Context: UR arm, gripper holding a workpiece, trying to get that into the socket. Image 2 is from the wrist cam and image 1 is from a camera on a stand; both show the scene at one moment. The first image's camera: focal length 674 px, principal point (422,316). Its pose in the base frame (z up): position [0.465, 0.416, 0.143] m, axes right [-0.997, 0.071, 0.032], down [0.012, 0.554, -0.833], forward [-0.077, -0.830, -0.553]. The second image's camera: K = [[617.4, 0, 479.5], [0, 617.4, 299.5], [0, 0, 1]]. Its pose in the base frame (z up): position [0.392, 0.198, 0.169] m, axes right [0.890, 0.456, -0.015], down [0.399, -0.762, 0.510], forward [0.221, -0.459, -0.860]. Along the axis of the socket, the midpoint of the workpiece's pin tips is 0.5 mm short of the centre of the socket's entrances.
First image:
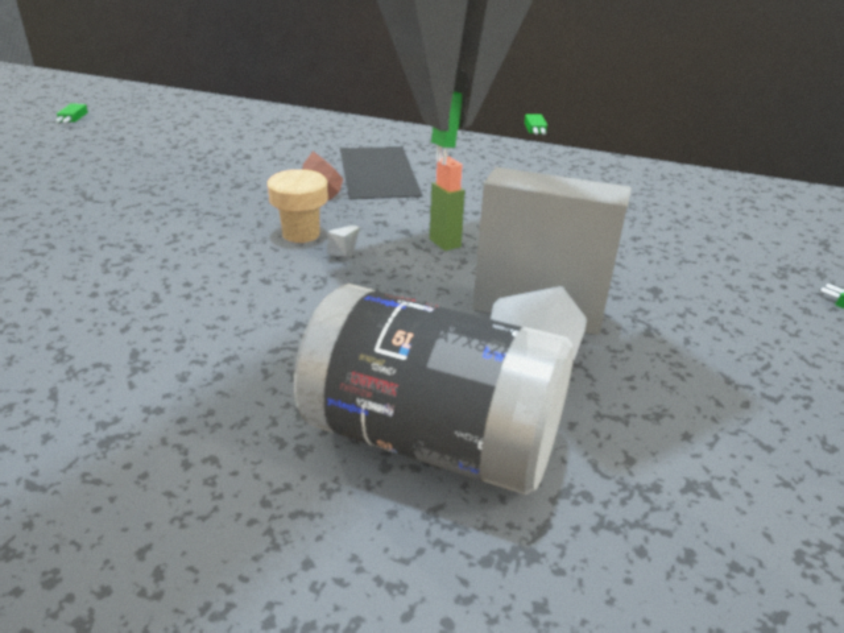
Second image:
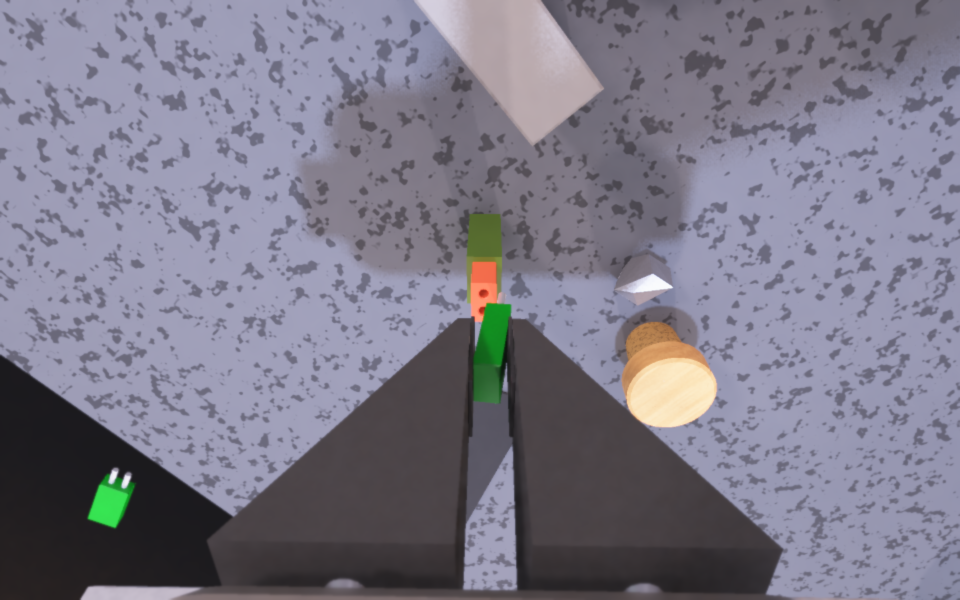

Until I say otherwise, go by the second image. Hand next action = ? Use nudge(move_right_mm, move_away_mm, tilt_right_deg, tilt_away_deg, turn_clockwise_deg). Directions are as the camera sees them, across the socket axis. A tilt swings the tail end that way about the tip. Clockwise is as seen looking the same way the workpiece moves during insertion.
nudge(-4.7, 0.0, 7, -4, 0)
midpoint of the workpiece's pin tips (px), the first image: (441,162)
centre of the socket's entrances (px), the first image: (449,161)
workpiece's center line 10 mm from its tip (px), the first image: (443,140)
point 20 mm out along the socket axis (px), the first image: (452,117)
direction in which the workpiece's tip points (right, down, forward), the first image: [-0.10, 0.89, 0.44]
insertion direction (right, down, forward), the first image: [-0.03, 0.83, 0.55]
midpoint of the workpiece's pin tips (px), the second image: (502,303)
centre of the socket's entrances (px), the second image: (483,302)
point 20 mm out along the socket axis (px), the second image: (482,347)
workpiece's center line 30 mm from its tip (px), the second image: (486,382)
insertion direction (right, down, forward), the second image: [0.01, -0.51, 0.86]
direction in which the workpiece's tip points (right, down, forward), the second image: [0.14, -0.56, 0.81]
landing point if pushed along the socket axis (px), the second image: (502,302)
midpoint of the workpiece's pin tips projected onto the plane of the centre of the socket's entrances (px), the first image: (440,163)

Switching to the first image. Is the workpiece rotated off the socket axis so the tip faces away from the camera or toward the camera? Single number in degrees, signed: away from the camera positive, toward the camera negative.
-7

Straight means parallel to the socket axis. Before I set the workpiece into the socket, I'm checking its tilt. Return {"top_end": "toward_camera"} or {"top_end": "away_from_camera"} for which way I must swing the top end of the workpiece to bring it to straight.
{"top_end": "toward_camera"}
